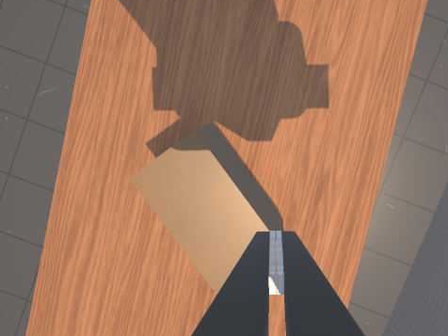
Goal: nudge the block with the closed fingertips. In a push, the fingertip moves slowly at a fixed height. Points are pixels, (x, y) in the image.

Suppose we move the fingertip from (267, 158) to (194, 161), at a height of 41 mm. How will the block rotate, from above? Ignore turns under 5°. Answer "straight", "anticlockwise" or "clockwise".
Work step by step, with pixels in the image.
In the image, it goes mostly left.
The center of mass is at (215, 201). Projected to the push's height, it's at (213, 205).
The push's line passes above the center of mass.
Pushing left, above the center of mass, turns it counterclockwise.
Answer: anticlockwise
